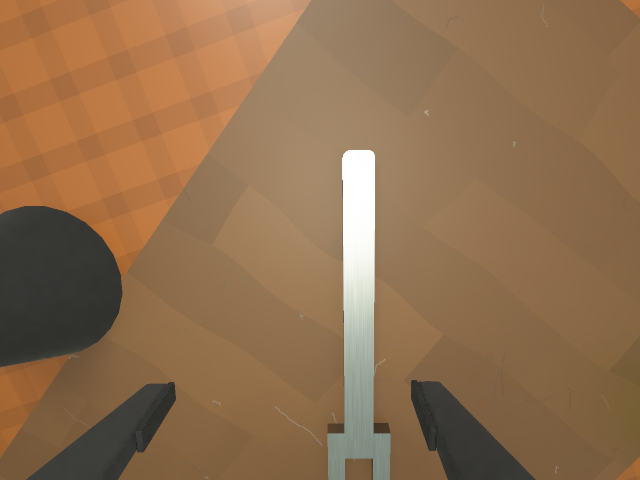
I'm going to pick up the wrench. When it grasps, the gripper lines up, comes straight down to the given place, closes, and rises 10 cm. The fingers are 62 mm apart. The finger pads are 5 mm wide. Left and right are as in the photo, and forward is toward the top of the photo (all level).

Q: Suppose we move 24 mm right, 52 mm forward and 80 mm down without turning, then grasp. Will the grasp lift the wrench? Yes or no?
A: Yes
